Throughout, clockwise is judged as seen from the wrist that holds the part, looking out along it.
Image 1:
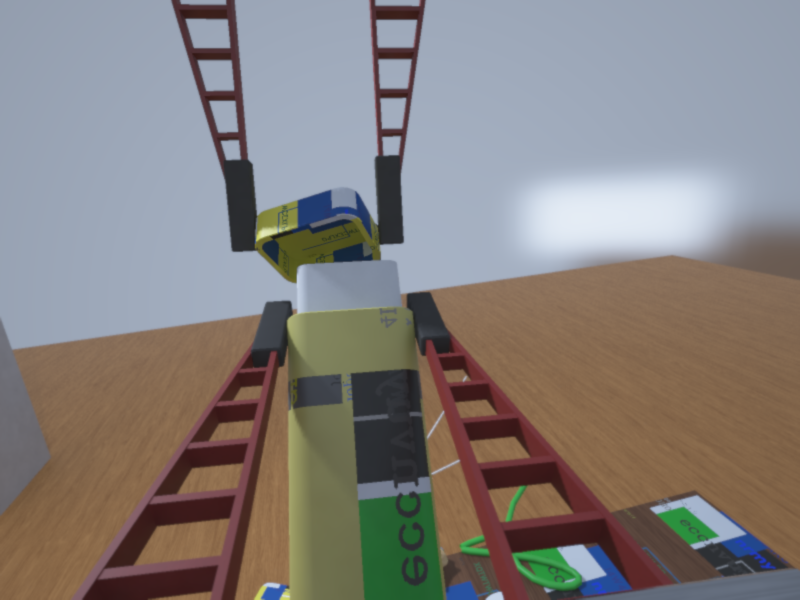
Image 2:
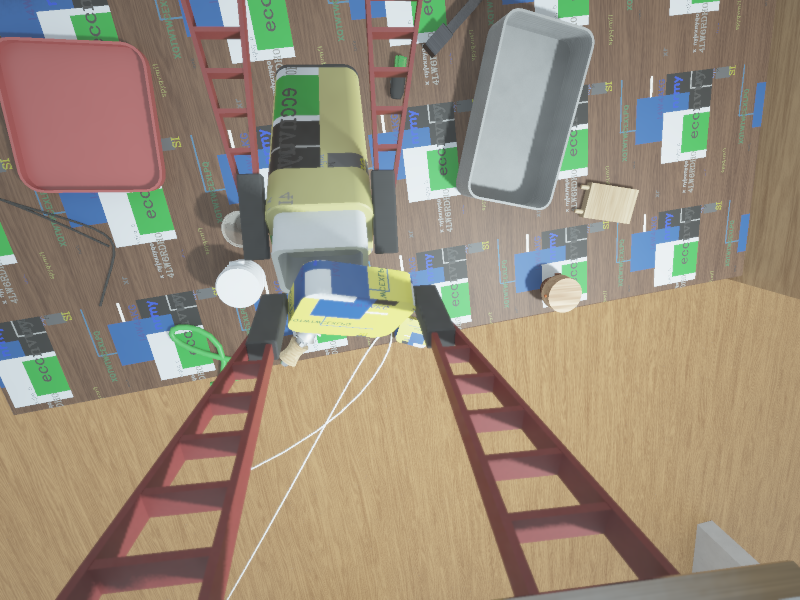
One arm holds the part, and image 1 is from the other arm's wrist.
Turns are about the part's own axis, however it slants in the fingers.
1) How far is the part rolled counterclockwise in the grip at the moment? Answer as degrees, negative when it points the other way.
-21
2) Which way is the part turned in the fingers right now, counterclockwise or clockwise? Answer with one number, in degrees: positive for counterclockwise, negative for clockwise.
-21
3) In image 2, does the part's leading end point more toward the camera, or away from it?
Away
